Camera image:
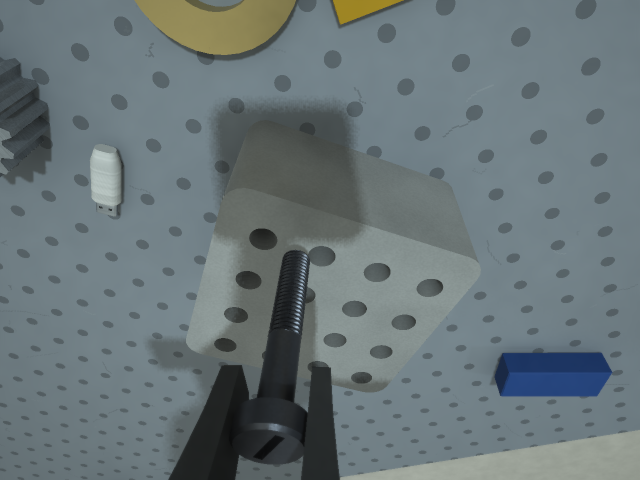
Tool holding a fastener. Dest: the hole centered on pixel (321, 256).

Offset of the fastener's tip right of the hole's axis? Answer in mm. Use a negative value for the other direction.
-7

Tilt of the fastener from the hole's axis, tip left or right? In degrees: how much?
right, 1 degree

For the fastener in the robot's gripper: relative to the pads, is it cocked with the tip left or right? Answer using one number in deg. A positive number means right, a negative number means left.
0

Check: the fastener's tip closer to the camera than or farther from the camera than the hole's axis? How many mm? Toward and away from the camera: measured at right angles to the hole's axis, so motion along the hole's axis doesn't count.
closer, 6 mm

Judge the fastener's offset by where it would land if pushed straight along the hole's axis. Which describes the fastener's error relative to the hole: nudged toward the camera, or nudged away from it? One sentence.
It's nudged toward the camera.

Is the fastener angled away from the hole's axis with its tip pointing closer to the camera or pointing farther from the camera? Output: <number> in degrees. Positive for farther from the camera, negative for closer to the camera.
+1

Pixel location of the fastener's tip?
x=296, y=259

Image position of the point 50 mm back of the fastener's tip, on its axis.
x=271, y=429

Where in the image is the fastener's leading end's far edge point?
x=295, y=269

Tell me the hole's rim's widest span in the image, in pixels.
27 px

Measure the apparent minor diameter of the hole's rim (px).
20 px

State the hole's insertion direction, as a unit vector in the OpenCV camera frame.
[0.04, -0.64, 0.77]

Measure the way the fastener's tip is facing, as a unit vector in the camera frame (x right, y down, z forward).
[0.06, -0.62, 0.78]

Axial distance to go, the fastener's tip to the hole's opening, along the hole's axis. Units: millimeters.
9 mm

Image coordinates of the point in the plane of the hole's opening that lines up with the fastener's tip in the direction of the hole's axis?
x=298, y=239

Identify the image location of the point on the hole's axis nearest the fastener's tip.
x=320, y=276

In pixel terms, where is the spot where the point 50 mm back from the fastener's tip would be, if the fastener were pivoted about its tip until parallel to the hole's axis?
x=275, y=432
